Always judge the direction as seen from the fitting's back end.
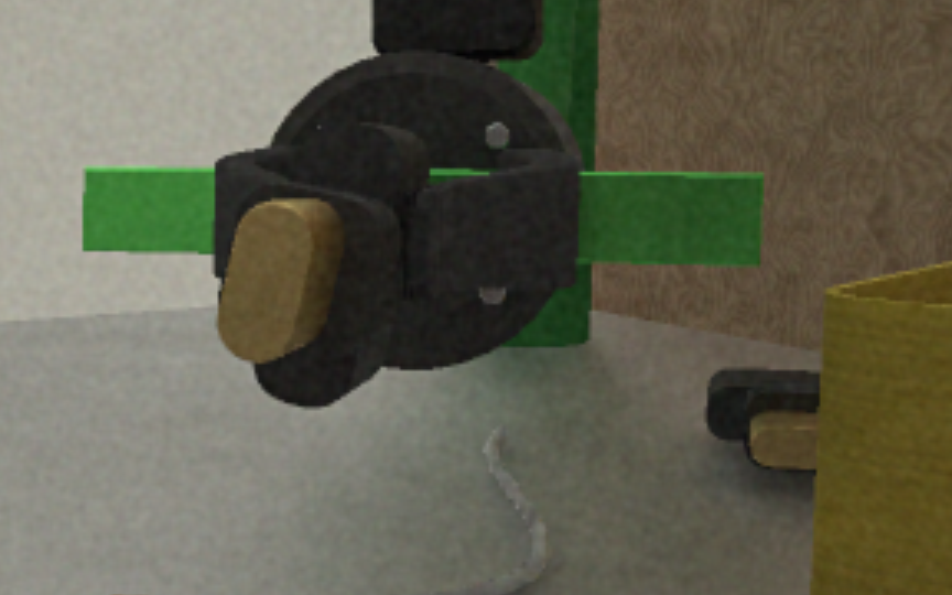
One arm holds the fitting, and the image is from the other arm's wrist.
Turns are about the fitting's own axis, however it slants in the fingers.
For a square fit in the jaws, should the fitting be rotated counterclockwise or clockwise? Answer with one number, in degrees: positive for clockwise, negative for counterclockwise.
+12
